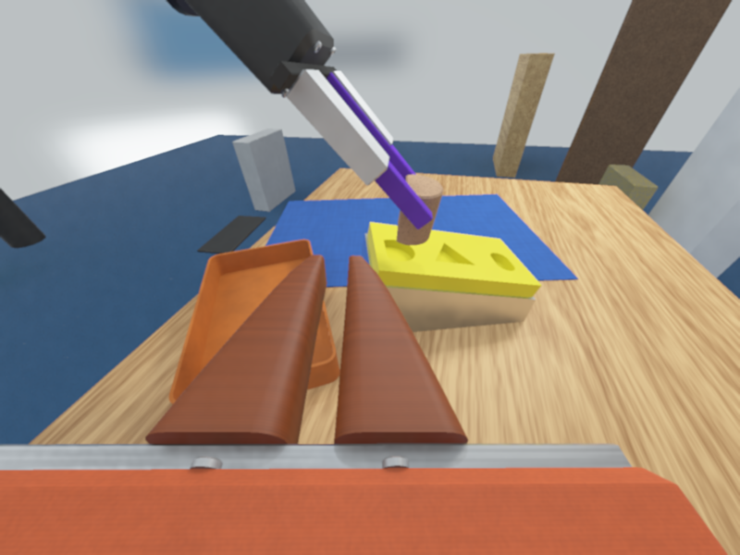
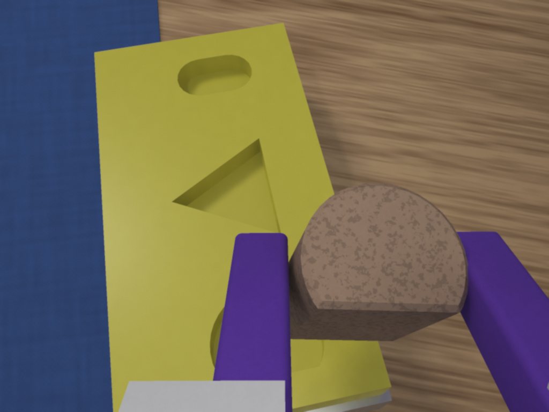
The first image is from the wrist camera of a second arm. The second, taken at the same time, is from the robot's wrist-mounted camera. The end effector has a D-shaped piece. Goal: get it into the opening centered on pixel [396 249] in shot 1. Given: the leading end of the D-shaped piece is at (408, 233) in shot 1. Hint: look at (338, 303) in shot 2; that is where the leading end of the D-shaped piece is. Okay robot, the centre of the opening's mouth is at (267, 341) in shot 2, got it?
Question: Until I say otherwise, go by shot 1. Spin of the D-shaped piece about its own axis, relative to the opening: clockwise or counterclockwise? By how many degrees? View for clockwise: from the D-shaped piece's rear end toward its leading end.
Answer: Clockwise, 12°
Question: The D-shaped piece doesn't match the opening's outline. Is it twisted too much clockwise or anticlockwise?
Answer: clockwise
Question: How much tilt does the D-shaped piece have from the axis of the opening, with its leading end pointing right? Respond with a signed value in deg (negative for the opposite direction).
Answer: 4
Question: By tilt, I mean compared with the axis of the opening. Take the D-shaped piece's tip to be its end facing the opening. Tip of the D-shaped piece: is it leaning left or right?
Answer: Right.
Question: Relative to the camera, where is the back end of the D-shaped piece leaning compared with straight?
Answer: Toward the camera
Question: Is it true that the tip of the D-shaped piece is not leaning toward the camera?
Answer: Yes
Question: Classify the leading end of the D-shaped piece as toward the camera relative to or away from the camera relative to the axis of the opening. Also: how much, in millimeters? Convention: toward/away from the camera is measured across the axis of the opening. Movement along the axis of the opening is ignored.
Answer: Toward, 19 mm
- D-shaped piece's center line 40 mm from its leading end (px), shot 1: (419, 185)
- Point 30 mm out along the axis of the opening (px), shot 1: (405, 220)
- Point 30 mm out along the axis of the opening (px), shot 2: (263, 314)
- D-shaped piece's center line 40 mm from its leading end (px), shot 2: (386, 260)
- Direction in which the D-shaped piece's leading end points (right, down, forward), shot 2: [-0.12, 0.38, 0.92]
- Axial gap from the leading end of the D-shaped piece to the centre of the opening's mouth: 29 mm
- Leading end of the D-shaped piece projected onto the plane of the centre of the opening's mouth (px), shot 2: (329, 331)
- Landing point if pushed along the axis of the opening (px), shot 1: (399, 262)
